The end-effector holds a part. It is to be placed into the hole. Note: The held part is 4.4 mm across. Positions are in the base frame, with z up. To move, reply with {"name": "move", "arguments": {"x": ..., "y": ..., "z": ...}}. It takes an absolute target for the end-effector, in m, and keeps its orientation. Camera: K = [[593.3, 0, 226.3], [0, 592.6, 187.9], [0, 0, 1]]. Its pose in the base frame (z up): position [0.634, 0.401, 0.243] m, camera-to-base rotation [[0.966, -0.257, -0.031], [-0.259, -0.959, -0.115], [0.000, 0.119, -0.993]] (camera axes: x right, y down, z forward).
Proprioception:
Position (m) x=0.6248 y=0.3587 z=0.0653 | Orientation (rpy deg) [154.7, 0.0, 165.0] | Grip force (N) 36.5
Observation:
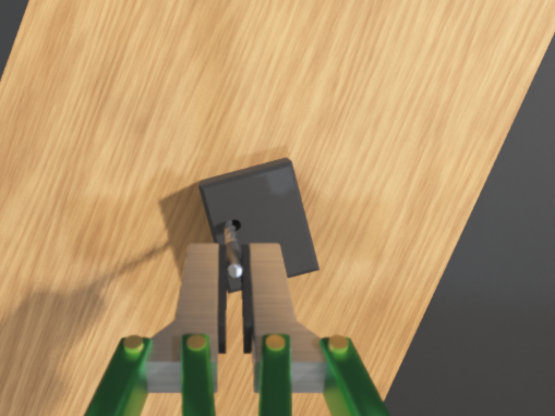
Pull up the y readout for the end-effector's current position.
0.3587 m
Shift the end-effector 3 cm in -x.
{"name": "move", "arguments": {"x": 0.5948, "y": 0.3587, "z": 0.0653}}
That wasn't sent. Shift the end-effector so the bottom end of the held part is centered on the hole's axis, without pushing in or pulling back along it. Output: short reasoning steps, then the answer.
Now at x=0.6248 y=0.3587 z=0.0653
Move by x=0.0021 y=-0.0010 z=0.0000
x: 0.6248 + 0.0021 = 0.6269
y: 0.3587 - 0.0010 = 0.3577
z: 0.0653 + 0.0000 = 0.0653
Final answer: {"name": "move", "arguments": {"x": 0.6269, "y": 0.3577, "z": 0.0653}}
